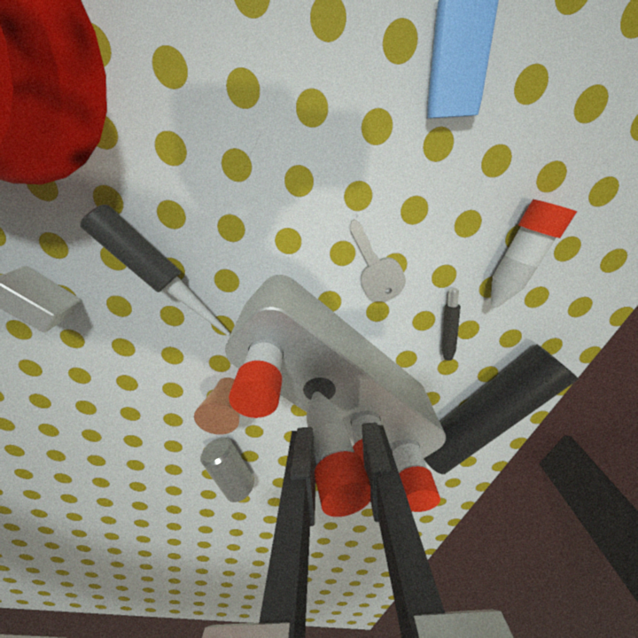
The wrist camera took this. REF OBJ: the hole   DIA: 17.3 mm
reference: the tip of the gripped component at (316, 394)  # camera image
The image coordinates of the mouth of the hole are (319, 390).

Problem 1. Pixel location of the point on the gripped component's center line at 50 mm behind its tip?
(343, 484)

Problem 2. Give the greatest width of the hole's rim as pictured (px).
33 px

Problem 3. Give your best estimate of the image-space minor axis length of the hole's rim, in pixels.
25 px

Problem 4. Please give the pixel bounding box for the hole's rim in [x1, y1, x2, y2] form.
[303, 377, 335, 402]

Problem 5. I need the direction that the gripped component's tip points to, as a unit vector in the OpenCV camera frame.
[-0.22, -0.46, 0.86]

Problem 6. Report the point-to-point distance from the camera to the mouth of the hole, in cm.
16.3 cm

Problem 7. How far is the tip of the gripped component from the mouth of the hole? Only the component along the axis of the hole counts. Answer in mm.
2.0 mm

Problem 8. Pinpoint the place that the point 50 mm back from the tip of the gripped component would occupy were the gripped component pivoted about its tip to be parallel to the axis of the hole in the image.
(316, 488)

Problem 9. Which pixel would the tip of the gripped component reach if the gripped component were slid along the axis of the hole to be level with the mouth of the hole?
(316, 392)

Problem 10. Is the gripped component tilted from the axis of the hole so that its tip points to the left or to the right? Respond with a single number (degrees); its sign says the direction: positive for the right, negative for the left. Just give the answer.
-11.6

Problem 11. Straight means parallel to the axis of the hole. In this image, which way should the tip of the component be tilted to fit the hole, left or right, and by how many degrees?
Right, 11.6 degrees

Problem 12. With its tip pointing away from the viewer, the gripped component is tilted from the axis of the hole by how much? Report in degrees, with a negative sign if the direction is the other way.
1.0

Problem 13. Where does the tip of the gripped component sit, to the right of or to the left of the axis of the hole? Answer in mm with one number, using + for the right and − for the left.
-1.6

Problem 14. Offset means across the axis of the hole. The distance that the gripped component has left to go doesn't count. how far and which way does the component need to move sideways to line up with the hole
1.6 mm right
